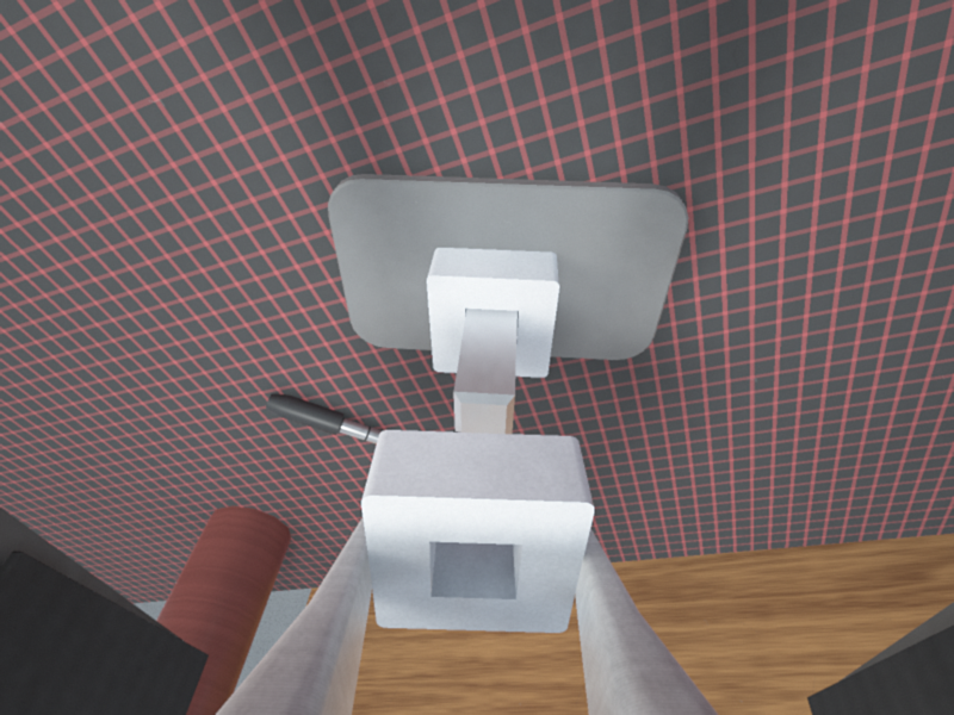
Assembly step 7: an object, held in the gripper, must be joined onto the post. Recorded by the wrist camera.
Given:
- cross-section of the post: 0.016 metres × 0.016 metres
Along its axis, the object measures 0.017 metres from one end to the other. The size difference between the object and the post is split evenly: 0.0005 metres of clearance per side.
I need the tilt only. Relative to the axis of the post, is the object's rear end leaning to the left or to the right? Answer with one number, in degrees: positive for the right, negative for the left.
3
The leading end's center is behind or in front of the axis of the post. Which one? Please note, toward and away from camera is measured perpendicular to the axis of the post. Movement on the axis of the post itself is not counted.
in front
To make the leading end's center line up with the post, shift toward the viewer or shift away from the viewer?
away
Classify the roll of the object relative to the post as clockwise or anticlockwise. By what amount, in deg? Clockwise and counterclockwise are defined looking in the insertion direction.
1° clockwise
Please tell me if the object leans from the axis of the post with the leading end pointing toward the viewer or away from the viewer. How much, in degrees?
10° away
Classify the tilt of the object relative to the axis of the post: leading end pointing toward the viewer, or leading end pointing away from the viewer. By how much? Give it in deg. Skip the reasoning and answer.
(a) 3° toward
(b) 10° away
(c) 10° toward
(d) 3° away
b
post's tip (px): [483, 419]
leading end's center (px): [476, 501]
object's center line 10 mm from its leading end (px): [475, 540]
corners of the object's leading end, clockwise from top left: [378, 428], [579, 435], [556, 561], [390, 556]
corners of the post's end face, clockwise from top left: [460, 402], [506, 405], [504, 435], [461, 432]
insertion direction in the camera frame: [0.08, -0.66, 0.75]
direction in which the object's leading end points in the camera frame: [0.01, -0.53, 0.85]
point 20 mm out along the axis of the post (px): [477, 482]
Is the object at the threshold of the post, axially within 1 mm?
no
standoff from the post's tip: 29 mm
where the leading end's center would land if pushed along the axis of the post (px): [484, 404]
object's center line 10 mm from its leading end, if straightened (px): [472, 544]
